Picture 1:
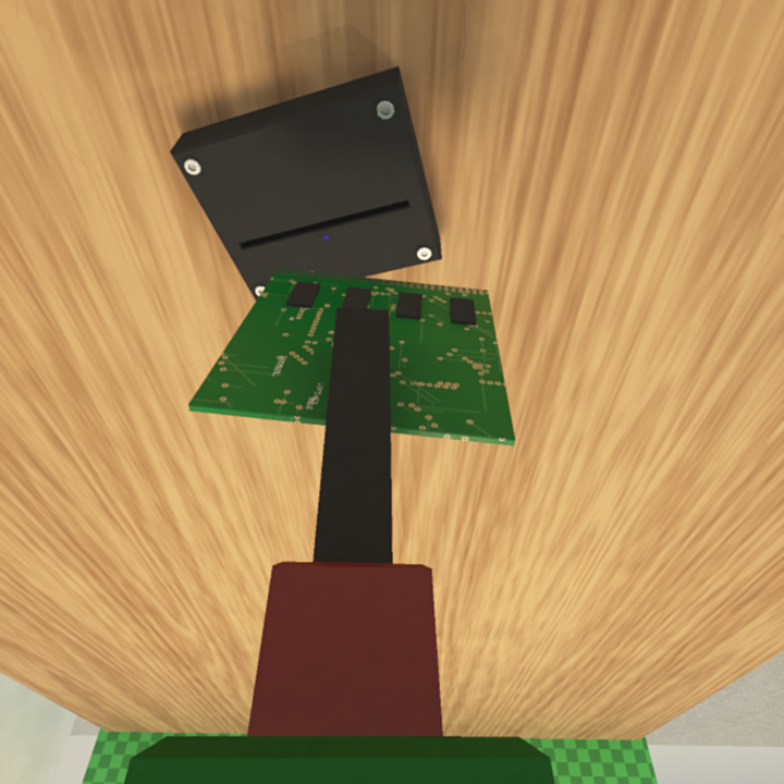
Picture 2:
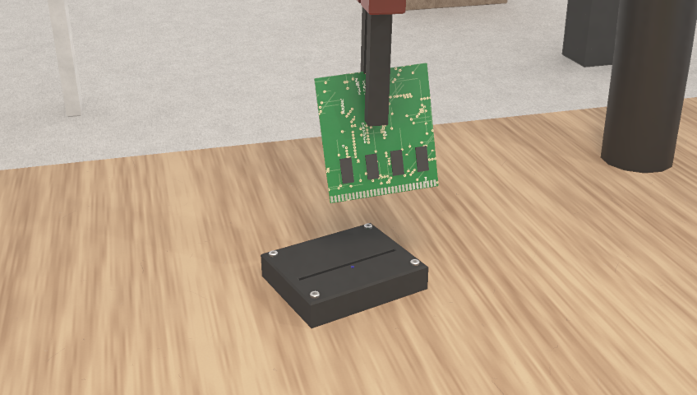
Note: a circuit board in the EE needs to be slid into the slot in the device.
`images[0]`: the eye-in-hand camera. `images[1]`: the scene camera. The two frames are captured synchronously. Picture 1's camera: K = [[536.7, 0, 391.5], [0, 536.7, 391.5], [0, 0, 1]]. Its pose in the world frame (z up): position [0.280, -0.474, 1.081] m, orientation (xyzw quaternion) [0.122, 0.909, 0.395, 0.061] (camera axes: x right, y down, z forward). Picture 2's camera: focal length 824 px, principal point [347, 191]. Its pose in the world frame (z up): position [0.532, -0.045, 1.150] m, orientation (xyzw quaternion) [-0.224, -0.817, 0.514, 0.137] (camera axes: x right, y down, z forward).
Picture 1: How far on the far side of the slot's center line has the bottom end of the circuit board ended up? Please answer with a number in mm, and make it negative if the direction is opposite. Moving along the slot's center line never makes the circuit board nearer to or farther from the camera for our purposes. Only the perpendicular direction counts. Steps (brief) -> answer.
Picture 1: leading end at [382, 281], slot at [321, 226]
Picture 2: leading end at [384, 194], slot at [348, 263]
Let g be the gap along the axis, d the offset away from picture 1's camera, and s the offset to the right in picture 1
s ≈ 21.0 mm
In picture 1 it looks 10.9 mm out along the axis: 0.51 g + 0.85 d - 0.09 s = 10.9
In picture 2 it looks 37.6 mm out along the axis: 0.86 g - 0.51 d + 0.05 s = 37.6
Solving: g = 37.9 mm, d = -7.7 mm
Final answer: -7.7
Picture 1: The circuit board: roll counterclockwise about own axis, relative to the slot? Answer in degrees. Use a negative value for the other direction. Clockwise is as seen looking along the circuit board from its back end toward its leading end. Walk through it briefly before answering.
Across its leading end, its midline runs from [281, 270] to [483, 291]
Matched to the slot, that would run from [288, 302] to [483, 258]
So it's rolled about 20° clockwise
Final answer: -20
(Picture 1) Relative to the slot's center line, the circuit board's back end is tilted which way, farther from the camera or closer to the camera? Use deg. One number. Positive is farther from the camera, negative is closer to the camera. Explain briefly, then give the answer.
Leading end at [382, 281]
10 mm back along its center line: [379, 295]
If it were straight, that would be at [381, 302]
The difference has a component of 6.0 px closer to the camera
At about 2.92 px/mm, that's 6.0 / 2.92 = 2.1 mm
Its back end leans asin(2.1 / 10) = 12° that way, so its leading end points farther from the camera
Final answer: -12
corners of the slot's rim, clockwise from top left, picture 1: [240, 243], [406, 201], [408, 207], [243, 249]
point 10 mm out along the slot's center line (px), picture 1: [318, 241]
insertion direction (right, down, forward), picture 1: [0.01, -0.73, 0.68]
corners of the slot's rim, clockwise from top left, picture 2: [298, 277], [393, 248], [395, 250], [300, 279]
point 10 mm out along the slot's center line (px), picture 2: [348, 248]
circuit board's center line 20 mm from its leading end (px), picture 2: [380, 159]
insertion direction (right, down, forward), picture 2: [0.01, 0.90, 0.44]
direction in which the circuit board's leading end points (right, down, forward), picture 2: [0.12, 0.96, 0.25]
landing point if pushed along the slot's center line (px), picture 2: [383, 254]
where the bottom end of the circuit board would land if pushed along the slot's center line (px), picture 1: [385, 214]
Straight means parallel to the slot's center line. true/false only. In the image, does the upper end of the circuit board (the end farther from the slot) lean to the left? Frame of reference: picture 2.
true
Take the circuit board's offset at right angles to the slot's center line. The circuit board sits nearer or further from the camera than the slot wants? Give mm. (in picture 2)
Further, 10.2 mm.
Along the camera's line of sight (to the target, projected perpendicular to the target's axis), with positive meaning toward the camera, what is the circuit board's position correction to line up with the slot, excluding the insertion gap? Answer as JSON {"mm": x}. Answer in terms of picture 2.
{"mm": 10.2}
